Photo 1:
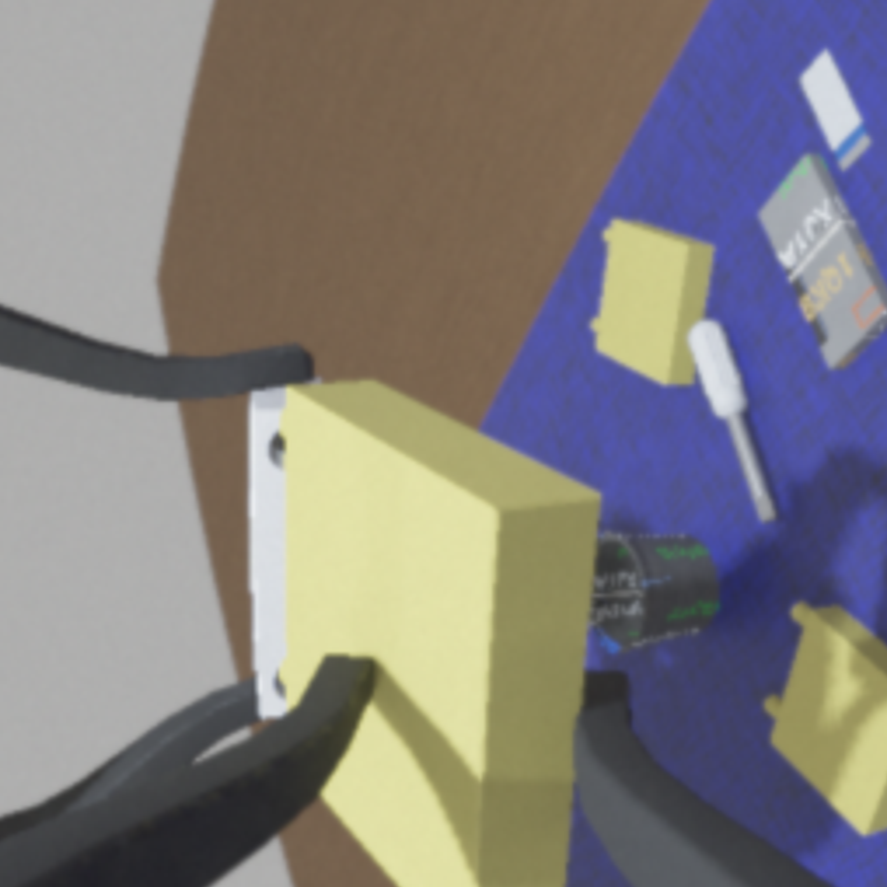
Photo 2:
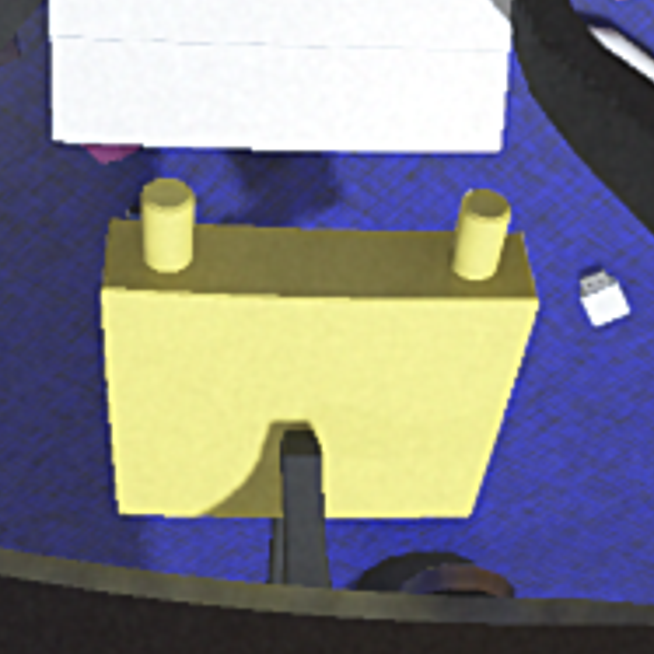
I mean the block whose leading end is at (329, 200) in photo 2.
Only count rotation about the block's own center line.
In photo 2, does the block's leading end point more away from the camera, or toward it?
toward
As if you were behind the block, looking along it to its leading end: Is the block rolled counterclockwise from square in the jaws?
no
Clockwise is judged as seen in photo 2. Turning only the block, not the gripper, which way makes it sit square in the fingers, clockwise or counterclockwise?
clockwise
